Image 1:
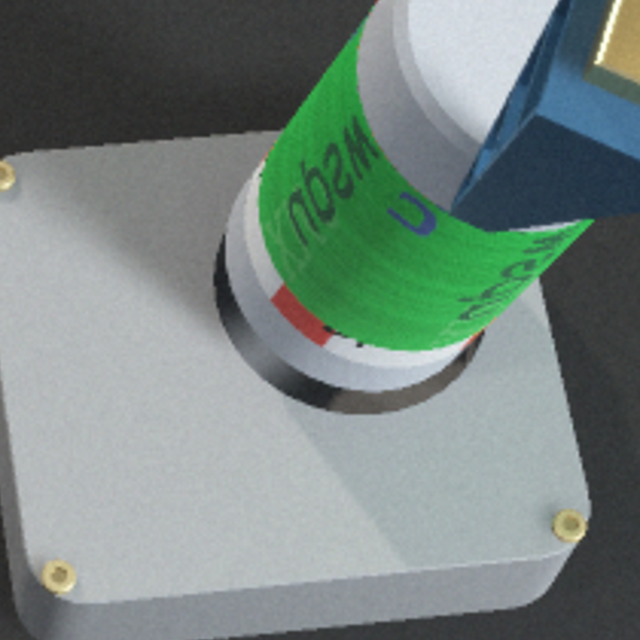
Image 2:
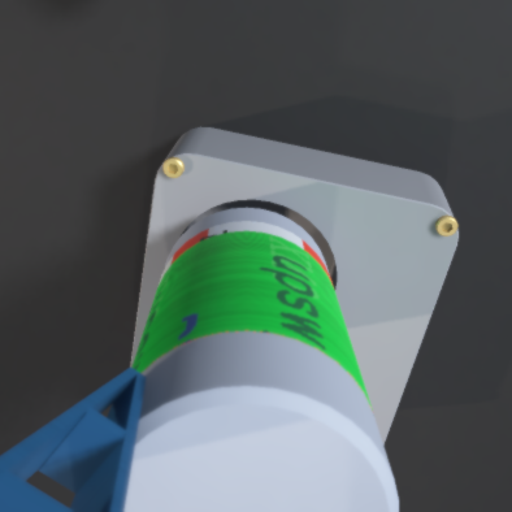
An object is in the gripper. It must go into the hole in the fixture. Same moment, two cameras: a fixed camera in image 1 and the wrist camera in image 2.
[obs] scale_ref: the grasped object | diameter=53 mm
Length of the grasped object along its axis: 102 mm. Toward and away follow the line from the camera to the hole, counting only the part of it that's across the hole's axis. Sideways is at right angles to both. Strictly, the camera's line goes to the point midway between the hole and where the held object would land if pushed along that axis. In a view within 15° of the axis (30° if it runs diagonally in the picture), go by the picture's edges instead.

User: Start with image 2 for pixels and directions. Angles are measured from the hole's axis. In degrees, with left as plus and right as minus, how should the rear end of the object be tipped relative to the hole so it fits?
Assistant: +5°

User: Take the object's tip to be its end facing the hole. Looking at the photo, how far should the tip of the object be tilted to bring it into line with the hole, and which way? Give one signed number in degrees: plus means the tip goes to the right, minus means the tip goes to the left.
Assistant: 5°

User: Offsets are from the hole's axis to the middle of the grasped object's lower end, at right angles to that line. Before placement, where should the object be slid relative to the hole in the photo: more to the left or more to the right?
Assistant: It should be slid more to the right.

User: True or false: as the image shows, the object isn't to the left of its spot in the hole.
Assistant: False

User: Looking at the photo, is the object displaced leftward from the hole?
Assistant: Yes

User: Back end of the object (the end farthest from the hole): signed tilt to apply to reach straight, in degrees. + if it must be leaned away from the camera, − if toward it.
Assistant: 8°
